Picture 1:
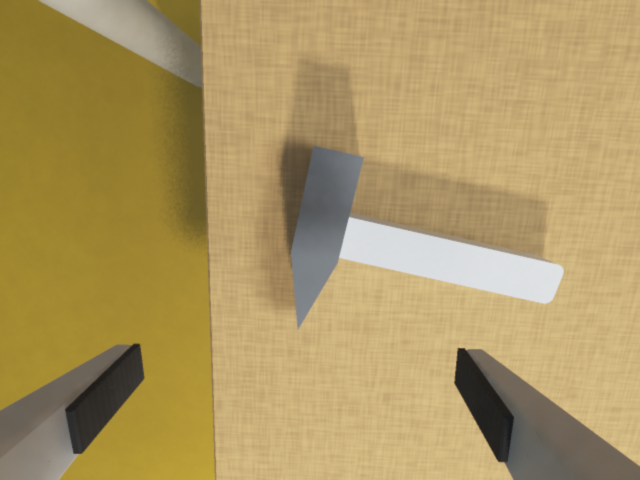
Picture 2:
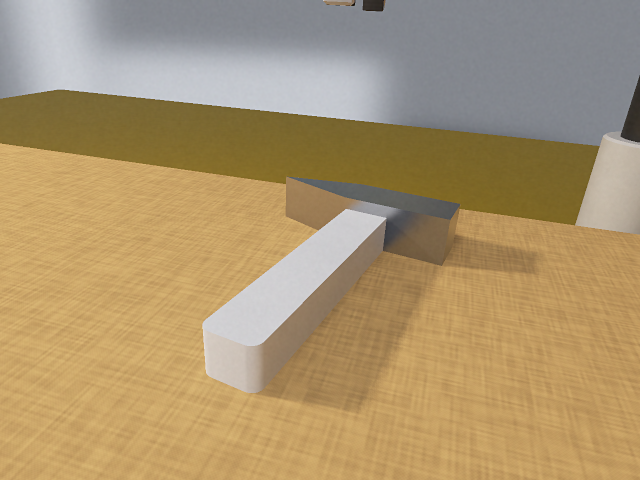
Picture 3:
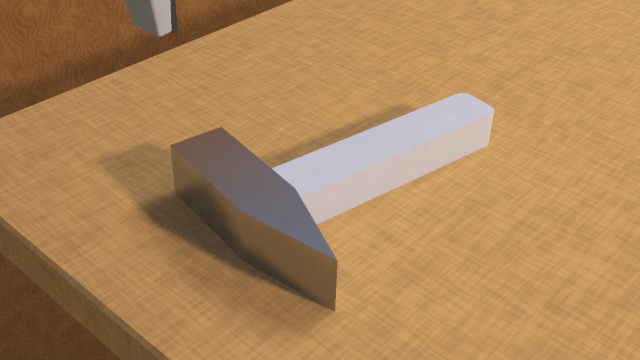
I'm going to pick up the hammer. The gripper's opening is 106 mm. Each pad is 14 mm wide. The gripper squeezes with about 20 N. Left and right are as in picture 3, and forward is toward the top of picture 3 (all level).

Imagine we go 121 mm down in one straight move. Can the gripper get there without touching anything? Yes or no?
No
